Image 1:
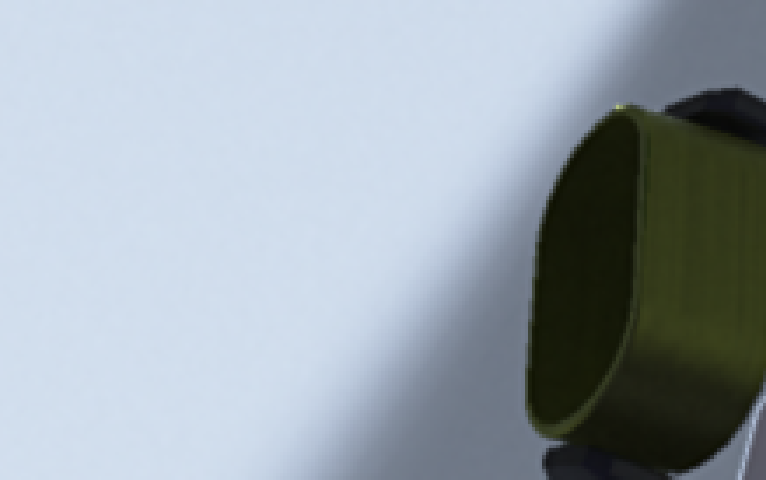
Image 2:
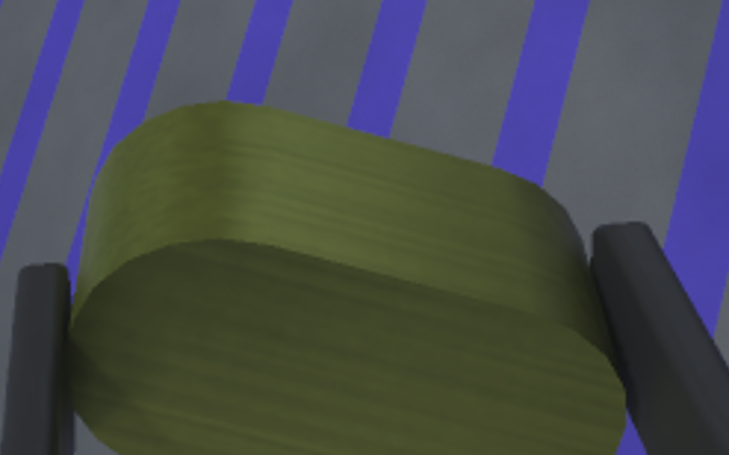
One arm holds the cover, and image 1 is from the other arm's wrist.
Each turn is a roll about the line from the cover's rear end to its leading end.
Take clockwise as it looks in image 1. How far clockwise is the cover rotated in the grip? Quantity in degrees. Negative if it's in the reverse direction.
-19

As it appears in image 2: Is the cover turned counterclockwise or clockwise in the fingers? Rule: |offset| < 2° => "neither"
Clockwise

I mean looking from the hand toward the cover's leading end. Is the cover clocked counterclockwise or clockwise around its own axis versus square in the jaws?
Clockwise

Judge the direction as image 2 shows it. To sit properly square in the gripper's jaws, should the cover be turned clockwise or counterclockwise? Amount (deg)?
Counterclockwise, 19°
